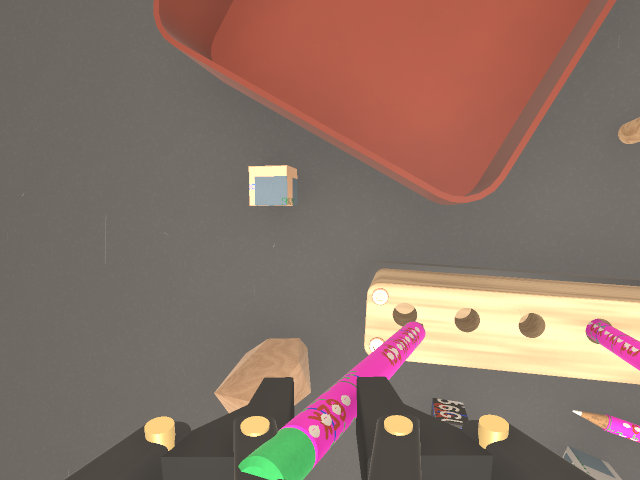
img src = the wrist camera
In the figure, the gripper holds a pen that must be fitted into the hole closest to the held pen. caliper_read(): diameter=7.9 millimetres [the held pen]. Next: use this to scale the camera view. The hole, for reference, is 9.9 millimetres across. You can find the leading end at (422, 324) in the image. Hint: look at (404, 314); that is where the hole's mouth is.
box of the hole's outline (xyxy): [392, 302, 417, 326]
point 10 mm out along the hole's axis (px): (404, 319)
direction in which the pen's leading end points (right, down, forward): [0.37, -0.02, 0.93]
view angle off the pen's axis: 14 deg
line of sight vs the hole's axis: 12 deg

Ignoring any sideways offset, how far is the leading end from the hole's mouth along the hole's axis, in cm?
Hard to tell from nearly end-on: about 0.70 to 2.90 cm. A look from the side would settle it.
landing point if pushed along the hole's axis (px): (420, 316)
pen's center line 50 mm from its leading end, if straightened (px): (428, 364)

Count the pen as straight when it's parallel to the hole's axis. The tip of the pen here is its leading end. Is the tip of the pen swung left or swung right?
It's swung right.

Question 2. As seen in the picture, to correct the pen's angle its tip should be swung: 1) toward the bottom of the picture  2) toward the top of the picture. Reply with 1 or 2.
2

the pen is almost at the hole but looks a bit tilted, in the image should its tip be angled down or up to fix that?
its tip should be angled up.

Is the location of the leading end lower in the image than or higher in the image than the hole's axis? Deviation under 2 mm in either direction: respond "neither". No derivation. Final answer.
neither

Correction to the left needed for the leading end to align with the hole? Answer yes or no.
yes

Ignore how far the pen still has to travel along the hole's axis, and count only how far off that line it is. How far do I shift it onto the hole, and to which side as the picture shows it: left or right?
6.4 mm to the left
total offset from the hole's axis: 0.64 cm
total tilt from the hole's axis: 12 deg
